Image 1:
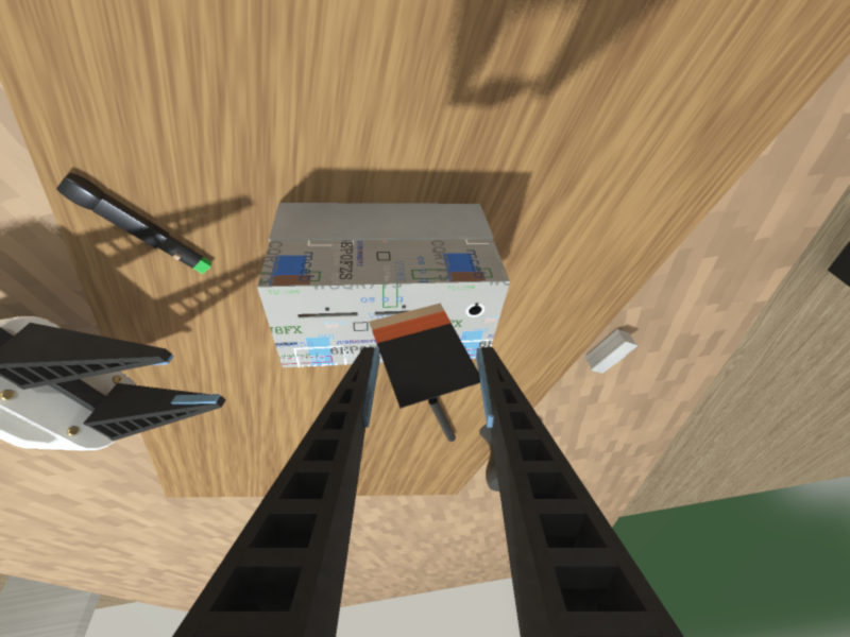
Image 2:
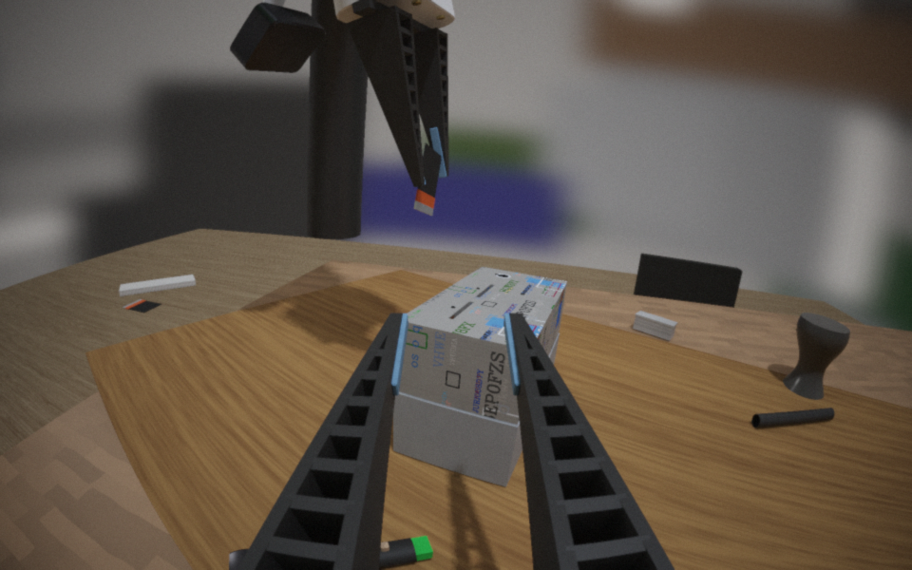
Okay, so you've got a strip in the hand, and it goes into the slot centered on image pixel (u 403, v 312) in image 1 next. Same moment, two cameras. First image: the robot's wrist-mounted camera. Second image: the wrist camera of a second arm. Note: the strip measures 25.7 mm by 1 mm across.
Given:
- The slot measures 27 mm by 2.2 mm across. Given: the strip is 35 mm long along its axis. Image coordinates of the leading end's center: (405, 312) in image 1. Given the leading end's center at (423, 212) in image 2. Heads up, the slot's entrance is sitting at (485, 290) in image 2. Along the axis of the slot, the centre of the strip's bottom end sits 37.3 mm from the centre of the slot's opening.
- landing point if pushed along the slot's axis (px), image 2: (419, 279)
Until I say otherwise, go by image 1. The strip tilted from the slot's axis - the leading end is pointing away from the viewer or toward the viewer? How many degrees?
1° toward
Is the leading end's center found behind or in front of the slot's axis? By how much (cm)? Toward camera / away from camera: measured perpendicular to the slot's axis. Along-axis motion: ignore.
3.74 cm in front
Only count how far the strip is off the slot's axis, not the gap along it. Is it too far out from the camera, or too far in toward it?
Too far in toward the camera, 37.4 mm.
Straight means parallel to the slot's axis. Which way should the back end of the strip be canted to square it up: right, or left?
It should be canted left.
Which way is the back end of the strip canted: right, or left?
It's canted right.
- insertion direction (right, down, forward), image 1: [-0.12, -0.72, 0.68]
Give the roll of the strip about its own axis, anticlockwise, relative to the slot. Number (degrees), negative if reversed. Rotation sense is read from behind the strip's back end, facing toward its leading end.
+4
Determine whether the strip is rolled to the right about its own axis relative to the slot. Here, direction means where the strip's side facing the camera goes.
no
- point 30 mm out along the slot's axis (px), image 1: (409, 362)
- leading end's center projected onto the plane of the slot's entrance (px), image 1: (398, 248)
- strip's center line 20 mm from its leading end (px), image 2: (429, 175)
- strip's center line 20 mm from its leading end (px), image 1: (425, 356)
